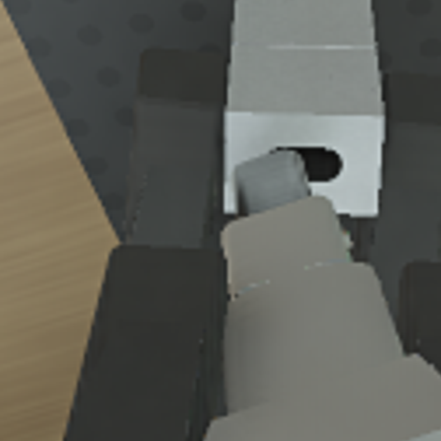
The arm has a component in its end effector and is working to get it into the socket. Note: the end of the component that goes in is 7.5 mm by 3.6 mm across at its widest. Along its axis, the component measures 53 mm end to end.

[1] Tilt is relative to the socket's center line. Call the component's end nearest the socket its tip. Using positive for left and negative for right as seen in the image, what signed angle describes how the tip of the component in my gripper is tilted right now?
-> 6°
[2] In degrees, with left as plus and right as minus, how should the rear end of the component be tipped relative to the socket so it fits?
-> +6°
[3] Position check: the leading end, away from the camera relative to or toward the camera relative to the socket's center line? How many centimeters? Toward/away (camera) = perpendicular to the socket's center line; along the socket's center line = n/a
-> 0.03 cm away
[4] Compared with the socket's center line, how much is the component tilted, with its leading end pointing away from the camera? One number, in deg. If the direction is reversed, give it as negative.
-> 10
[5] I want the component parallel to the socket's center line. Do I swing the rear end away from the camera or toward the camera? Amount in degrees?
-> 10° away
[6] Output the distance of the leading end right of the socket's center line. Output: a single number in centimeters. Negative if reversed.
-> -0.36
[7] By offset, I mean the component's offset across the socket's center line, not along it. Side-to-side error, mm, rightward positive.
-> -3.6 mm
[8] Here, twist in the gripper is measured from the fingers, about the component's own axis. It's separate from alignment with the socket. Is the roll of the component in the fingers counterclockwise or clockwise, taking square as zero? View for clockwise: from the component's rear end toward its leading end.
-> Counterclockwise
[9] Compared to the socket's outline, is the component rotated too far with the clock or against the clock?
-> against
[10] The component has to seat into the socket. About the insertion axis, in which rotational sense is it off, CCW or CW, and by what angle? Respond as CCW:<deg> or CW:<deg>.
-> CCW:18
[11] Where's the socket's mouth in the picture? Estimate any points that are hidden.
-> (303, 164)
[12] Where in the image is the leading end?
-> (266, 171)
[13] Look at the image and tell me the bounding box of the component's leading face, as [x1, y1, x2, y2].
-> [229, 148, 302, 193]
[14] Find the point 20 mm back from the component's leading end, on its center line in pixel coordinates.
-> (288, 265)
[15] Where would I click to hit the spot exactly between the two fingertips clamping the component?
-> (312, 294)
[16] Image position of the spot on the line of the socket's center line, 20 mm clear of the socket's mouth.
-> (304, 292)
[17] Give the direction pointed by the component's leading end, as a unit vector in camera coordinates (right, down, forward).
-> [-0.13, -0.26, 0.96]
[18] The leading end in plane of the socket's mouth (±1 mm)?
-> Yes
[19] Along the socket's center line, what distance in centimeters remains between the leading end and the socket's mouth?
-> 0.08 cm
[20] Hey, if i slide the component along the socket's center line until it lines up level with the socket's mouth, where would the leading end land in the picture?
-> (266, 166)
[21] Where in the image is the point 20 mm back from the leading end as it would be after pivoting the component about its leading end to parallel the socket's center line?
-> (262, 300)
